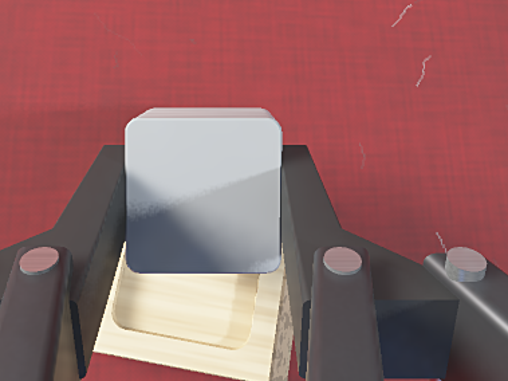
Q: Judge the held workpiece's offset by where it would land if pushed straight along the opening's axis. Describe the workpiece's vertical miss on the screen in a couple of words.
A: Too far up
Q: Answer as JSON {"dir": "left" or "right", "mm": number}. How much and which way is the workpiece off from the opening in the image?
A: {"dir": "right", "mm": 3}
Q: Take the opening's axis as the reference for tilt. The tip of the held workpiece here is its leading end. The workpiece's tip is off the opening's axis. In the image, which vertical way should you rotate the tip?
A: Down
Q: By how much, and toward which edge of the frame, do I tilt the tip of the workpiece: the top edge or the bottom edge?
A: 18.6° toward the bottom edge
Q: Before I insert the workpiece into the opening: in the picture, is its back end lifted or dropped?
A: Dropped
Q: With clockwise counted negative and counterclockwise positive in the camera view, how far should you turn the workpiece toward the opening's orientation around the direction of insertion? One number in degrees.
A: -9.9°
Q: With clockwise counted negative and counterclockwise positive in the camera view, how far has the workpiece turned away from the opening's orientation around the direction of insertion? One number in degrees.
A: +9.9°
